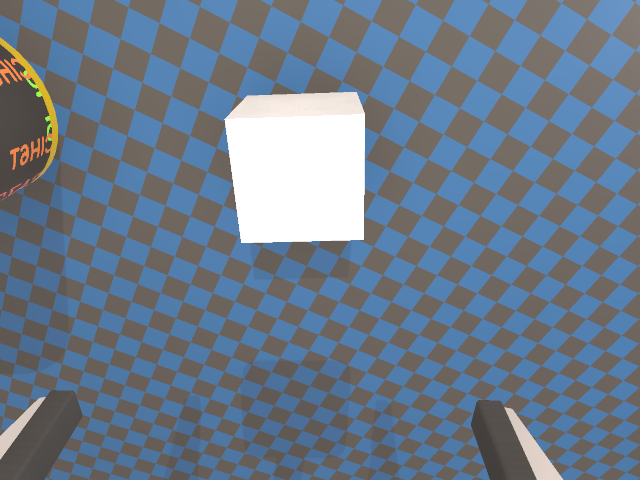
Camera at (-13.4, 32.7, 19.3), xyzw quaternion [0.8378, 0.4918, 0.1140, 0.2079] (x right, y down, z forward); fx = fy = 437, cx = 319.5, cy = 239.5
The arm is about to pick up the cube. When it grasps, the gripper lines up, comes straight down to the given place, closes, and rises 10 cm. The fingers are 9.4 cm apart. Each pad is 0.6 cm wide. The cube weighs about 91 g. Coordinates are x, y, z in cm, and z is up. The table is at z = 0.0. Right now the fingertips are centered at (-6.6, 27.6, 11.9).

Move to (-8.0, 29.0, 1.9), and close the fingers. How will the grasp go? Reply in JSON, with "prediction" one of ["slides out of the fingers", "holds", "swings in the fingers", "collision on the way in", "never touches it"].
{"prediction": "holds"}
